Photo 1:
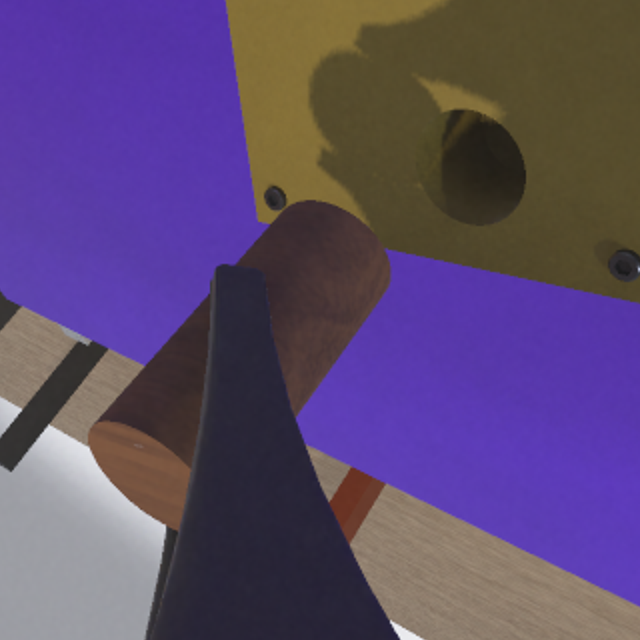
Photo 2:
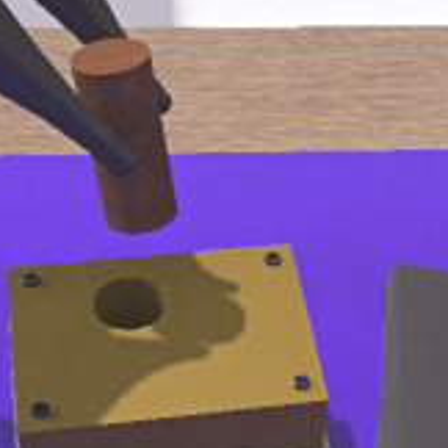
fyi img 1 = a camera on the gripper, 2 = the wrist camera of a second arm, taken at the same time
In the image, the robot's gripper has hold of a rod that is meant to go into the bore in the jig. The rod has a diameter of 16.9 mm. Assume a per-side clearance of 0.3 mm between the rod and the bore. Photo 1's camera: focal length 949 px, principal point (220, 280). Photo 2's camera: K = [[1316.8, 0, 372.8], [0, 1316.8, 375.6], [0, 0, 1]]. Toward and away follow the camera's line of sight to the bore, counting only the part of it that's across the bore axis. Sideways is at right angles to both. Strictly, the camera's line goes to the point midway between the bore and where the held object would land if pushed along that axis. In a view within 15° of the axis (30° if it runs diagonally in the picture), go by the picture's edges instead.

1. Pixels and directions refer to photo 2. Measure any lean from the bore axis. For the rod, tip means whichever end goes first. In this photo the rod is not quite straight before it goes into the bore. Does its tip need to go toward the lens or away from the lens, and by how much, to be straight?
Away from the lens, 12°

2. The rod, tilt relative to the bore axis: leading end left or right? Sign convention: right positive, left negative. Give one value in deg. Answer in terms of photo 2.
7

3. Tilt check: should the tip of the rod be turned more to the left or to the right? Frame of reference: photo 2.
left

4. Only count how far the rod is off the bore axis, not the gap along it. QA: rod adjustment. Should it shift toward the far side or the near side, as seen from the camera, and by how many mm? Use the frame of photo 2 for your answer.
Near side, 3 mm

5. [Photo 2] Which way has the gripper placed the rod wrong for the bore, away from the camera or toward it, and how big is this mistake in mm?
Away from the camera, 3 mm.
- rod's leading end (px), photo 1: (331, 254)
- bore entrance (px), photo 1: (468, 168)
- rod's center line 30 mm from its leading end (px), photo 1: (202, 416)
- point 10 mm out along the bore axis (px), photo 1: (430, 193)
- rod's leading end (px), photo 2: (141, 214)
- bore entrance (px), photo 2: (129, 303)
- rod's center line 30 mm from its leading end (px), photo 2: (118, 96)
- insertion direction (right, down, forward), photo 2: [-0.10, 0.64, 0.77]
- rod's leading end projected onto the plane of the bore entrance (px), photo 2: (145, 294)
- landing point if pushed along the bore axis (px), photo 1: (443, 180)
